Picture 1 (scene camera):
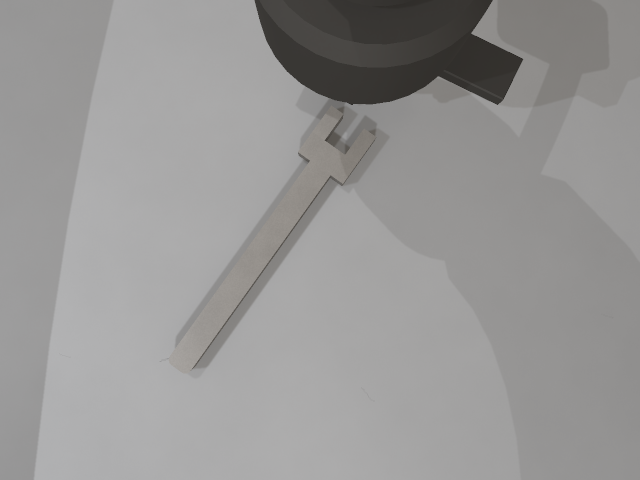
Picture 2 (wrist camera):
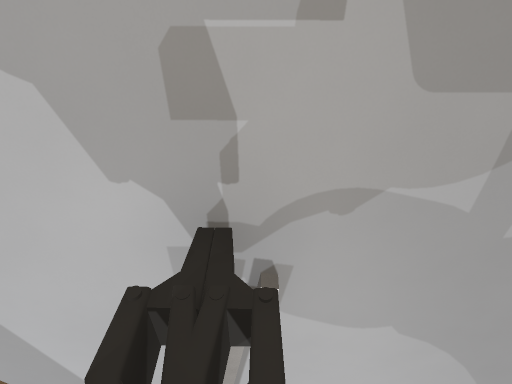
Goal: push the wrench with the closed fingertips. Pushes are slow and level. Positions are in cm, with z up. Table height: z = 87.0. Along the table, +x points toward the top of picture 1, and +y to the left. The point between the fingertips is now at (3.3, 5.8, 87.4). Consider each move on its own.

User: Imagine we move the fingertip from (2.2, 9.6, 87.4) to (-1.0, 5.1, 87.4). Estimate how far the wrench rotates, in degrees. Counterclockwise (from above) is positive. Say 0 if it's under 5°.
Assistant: -22

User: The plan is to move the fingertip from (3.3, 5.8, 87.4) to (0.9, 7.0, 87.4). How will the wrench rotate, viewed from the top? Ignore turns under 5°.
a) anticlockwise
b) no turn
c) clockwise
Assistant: b

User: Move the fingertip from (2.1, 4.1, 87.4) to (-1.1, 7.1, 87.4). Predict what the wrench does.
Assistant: It slides along with almost no turn.

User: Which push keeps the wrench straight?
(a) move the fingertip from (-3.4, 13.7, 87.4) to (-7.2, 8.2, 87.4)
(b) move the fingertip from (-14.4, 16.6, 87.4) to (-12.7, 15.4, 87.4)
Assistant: (b)

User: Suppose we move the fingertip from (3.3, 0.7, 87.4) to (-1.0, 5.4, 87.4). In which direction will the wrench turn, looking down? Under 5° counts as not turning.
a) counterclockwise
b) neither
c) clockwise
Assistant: b

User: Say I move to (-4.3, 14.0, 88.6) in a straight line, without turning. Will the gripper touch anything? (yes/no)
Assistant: yes

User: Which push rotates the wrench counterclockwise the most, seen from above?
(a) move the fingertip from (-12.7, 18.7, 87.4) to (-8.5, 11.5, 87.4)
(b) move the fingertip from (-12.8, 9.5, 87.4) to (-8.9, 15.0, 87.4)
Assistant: (a)

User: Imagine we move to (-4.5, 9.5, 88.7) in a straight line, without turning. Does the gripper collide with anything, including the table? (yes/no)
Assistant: yes
